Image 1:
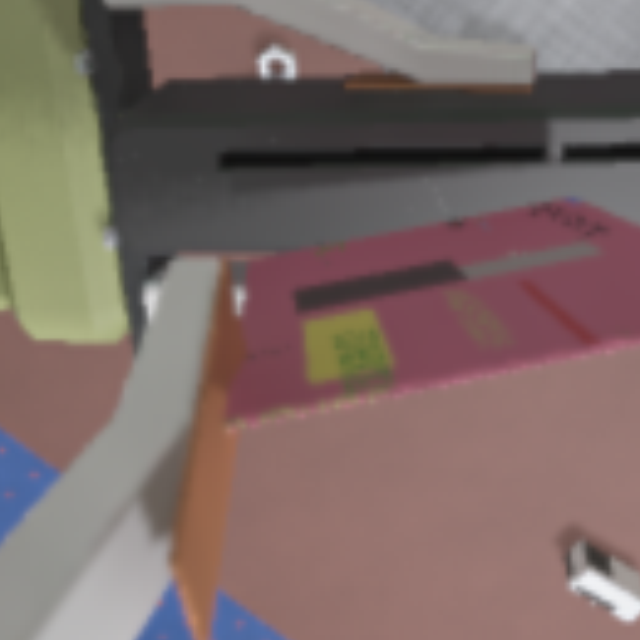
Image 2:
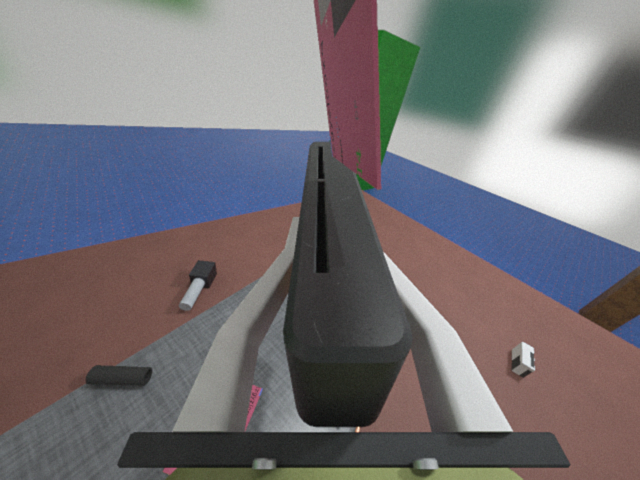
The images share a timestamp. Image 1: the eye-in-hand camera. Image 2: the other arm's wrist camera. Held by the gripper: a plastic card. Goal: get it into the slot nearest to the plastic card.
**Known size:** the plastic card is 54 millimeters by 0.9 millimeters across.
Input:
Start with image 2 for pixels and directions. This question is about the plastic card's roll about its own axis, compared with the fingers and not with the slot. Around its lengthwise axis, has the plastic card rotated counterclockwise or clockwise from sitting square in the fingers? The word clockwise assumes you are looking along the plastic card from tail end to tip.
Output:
counterclockwise
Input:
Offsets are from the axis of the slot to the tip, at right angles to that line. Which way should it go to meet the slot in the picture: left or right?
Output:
Left
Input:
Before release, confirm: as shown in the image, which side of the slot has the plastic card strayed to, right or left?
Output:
Right
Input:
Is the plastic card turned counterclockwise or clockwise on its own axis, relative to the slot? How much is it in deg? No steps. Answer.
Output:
8° counterclockwise
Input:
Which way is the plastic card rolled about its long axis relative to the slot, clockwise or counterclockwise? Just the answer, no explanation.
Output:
counterclockwise
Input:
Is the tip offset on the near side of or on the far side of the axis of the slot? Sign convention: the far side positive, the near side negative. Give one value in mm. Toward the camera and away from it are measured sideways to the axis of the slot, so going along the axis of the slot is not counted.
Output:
5.8
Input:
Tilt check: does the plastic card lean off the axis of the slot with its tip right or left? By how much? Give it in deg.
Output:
9° right
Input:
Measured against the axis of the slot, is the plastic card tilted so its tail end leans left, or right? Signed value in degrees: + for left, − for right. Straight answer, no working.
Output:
9
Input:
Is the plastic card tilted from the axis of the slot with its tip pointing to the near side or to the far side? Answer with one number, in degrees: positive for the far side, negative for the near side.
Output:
-7
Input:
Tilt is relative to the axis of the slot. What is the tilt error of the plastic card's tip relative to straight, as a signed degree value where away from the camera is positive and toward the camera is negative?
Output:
-7°
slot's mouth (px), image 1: (382, 157)
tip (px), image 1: (413, 230)
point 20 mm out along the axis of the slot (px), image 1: (377, 187)
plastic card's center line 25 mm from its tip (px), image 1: (433, 254)
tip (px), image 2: (348, 167)
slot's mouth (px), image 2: (321, 213)
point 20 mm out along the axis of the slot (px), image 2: (321, 151)
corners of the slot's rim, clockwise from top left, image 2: (317, 181), (324, 181), (327, 271), (315, 271)
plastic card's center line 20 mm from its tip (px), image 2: (342, 94)
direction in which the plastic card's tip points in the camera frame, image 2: [0.15, 0.86, 0.48]
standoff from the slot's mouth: 13.7 mm
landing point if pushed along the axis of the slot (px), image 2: (345, 205)
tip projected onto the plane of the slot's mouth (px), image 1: (414, 207)
